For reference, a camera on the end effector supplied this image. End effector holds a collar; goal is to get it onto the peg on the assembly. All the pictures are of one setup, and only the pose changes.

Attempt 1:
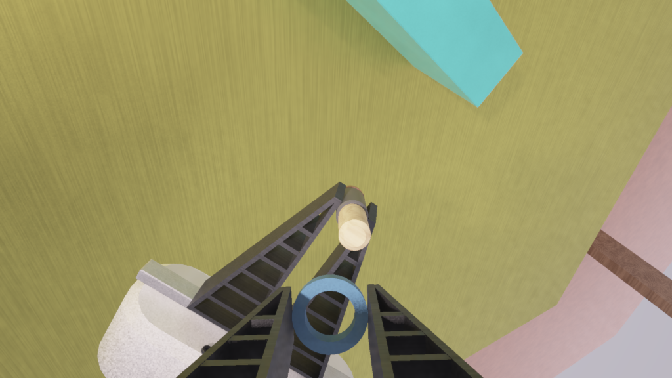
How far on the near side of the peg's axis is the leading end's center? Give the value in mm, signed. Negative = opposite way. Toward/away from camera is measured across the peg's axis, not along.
-18.2
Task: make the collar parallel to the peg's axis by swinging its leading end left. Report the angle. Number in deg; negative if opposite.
-1
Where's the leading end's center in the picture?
(330, 310)

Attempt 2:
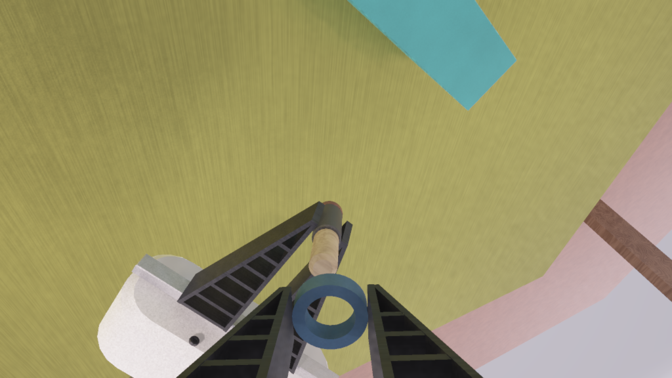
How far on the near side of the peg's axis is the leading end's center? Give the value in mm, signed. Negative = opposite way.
3.3
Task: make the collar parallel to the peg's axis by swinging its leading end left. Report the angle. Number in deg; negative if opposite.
-1
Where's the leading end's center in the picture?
(330, 304)

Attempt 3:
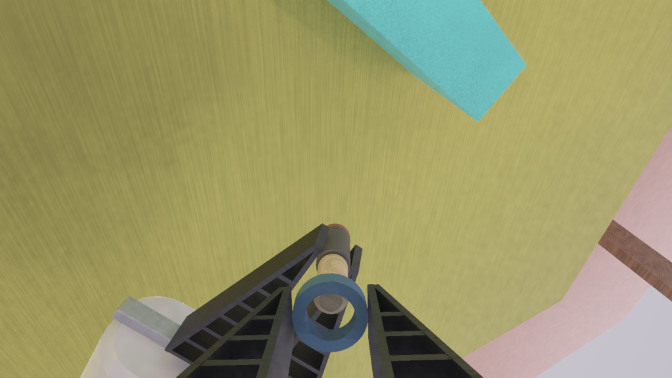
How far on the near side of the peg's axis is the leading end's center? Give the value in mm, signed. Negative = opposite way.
-1.7
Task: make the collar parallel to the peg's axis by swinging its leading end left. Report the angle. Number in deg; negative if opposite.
-1
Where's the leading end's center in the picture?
(330, 307)

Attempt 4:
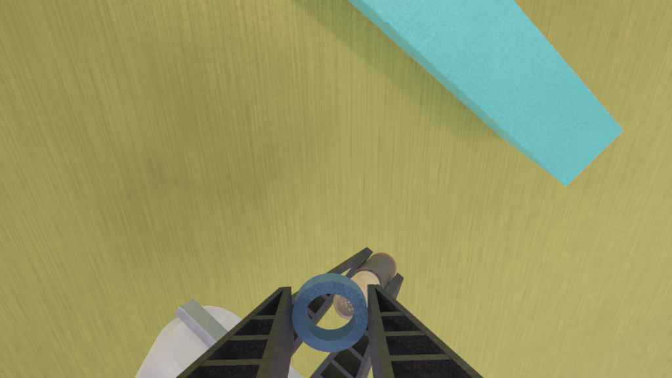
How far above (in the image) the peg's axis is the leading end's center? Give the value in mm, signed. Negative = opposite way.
0.3
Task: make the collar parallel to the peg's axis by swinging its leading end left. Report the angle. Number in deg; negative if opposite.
-16
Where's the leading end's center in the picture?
(330, 307)
